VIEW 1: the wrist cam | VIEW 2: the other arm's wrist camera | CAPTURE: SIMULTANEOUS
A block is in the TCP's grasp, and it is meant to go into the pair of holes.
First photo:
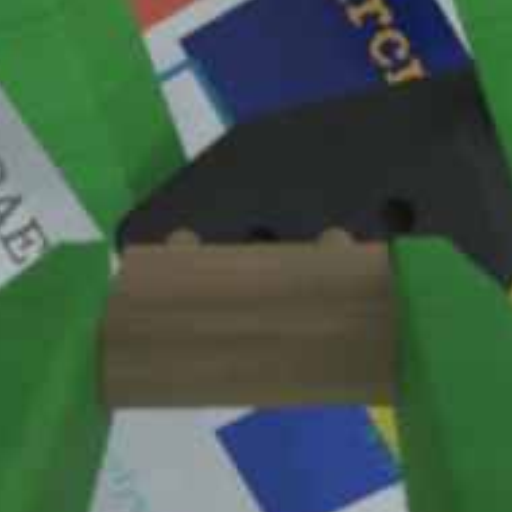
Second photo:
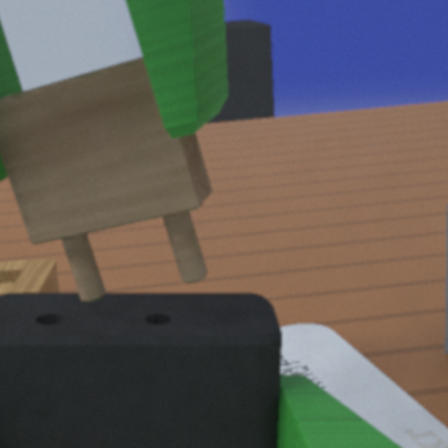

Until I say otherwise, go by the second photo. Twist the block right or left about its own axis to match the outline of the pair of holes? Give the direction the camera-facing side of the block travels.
right

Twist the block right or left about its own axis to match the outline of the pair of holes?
right

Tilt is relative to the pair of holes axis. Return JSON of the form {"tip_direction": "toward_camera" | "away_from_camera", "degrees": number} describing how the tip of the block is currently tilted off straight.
{"tip_direction": "toward_camera", "degrees": 4}

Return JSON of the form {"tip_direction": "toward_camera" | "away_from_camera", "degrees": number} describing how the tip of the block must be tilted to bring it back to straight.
{"tip_direction": "away_from_camera", "degrees": 4}

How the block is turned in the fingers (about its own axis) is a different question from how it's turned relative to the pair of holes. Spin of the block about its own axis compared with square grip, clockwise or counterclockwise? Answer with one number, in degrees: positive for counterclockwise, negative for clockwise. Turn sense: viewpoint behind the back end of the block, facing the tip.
0

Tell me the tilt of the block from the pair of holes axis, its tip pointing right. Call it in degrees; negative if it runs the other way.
+17

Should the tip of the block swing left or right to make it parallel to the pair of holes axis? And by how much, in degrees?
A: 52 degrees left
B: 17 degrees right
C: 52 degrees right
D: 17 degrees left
D

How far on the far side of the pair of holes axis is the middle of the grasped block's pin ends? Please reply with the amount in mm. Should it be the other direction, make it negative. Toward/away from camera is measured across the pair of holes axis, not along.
-1.8

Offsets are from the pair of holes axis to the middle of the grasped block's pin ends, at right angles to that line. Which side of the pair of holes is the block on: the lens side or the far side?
the lens side

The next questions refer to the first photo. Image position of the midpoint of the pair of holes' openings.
(328, 230)

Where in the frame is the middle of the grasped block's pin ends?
(259, 245)

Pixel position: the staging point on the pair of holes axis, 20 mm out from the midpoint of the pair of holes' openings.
(274, 298)

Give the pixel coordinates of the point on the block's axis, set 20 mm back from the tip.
(254, 312)

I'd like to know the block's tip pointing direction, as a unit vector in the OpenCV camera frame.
[-0.02, -0.15, 0.99]

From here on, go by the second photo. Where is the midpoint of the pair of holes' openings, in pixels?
(103, 319)

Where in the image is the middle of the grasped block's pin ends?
(144, 289)

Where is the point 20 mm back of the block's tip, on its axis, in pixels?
(104, 163)

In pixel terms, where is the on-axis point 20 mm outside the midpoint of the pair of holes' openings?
(101, 193)

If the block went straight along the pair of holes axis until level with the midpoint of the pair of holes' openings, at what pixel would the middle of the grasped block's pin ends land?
(144, 323)

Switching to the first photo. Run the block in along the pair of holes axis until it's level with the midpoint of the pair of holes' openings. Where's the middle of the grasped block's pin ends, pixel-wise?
(274, 228)
